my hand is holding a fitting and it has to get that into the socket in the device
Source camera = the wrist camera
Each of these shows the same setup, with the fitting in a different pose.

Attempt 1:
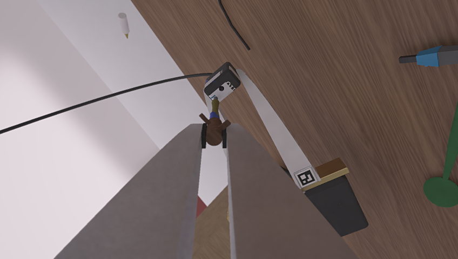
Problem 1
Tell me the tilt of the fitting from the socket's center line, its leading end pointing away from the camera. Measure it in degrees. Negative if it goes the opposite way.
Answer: 0.1

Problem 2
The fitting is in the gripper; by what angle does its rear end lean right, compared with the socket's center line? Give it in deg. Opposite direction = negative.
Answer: 0.6
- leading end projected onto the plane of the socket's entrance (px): [215, 98]

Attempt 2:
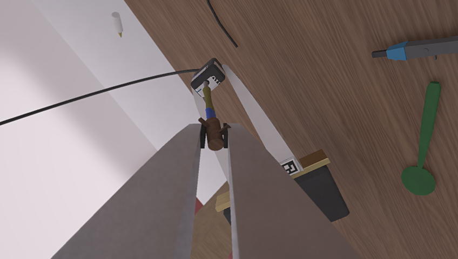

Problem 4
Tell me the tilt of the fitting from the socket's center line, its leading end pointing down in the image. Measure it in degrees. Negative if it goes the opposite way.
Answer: -14.3

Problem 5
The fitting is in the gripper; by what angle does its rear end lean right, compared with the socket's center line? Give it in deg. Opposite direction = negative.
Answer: 7.0
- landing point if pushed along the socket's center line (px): [206, 77]

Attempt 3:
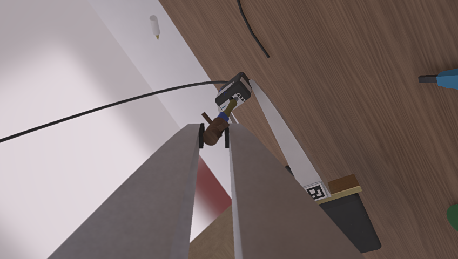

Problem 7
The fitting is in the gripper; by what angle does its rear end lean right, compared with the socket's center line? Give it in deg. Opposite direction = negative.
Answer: -7.1
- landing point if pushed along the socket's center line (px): [236, 98]
